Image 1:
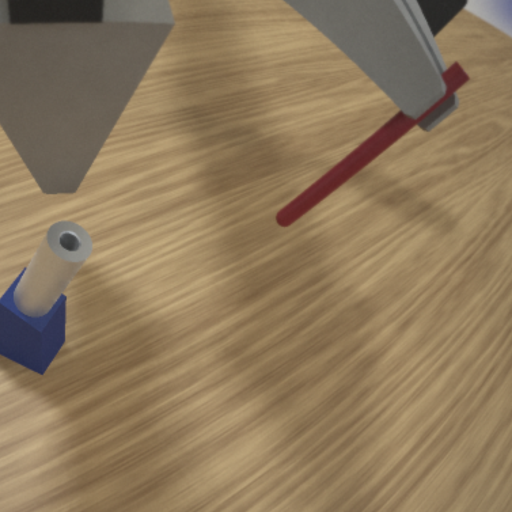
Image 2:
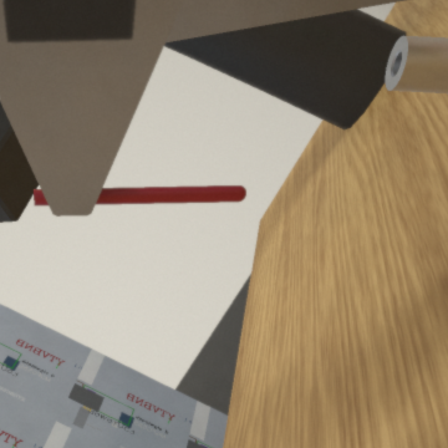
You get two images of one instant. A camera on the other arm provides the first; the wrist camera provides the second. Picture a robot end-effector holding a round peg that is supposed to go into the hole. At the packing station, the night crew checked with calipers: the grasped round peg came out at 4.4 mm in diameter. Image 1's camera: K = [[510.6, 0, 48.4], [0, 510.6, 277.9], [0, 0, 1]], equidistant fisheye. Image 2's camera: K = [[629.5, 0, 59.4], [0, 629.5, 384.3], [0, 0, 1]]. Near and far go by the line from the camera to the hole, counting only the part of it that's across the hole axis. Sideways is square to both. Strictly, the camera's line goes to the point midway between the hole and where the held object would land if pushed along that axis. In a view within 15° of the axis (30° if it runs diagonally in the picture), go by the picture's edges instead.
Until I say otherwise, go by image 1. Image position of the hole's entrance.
(69, 240)

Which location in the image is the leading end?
(278, 222)

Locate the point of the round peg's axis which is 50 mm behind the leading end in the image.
(437, 92)

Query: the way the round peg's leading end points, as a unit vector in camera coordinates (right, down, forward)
[-0.41, 0.46, 0.79]

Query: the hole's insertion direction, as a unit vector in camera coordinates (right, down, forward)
[-0.31, 0.48, 0.82]

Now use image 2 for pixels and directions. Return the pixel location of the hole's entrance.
(396, 63)

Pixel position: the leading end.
(246, 193)

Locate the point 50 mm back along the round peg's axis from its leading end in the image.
(62, 197)

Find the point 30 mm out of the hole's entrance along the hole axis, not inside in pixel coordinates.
(285, 58)

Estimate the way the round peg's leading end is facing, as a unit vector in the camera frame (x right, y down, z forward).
[1.00, -0.01, -0.02]

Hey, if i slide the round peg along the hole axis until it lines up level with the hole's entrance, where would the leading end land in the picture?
(393, 203)

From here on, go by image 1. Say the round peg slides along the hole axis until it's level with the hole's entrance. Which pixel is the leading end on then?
(196, 295)

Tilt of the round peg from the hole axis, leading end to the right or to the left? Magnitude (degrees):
Left, 5 degrees

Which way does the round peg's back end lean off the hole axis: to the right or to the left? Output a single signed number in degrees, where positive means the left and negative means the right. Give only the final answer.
-5

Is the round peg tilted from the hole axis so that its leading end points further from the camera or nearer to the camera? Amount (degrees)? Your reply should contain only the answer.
Nearer, 4 degrees

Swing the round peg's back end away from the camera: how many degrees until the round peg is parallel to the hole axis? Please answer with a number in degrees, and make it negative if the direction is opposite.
-4

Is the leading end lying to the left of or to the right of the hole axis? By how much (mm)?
Right, 37 mm

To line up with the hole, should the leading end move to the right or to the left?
Left
